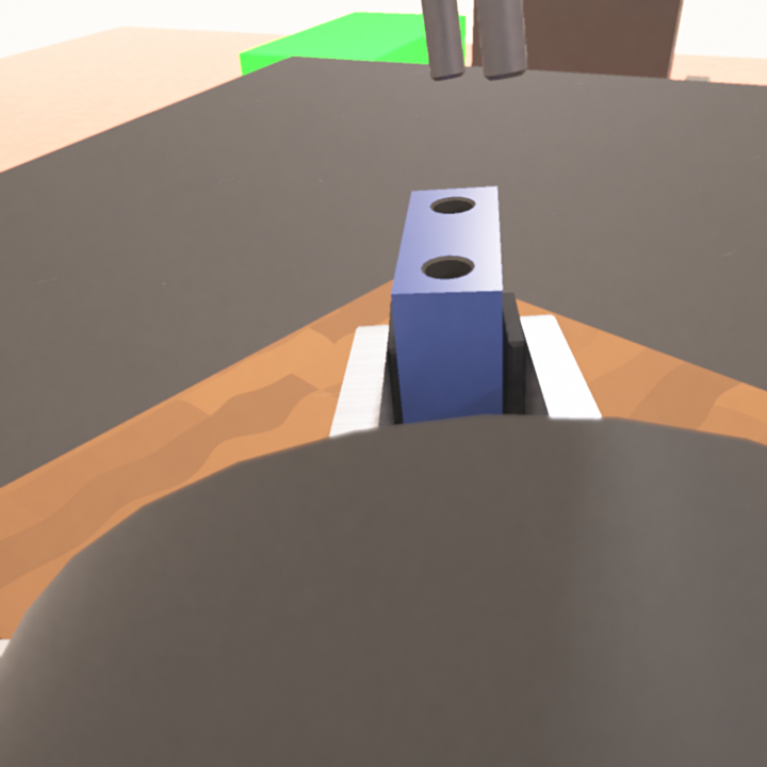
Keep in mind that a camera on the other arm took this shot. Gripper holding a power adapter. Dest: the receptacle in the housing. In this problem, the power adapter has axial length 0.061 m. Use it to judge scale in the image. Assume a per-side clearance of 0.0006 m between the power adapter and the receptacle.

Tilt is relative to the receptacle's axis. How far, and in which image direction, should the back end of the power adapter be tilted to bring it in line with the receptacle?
5° to the right
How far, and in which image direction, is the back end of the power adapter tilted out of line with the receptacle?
5° to the left
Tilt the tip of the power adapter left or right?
Left
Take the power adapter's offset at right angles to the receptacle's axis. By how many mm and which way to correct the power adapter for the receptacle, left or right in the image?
3.4 mm left
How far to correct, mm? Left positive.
3.4 mm
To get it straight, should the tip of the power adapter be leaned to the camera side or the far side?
Lean it 10° to the far side.
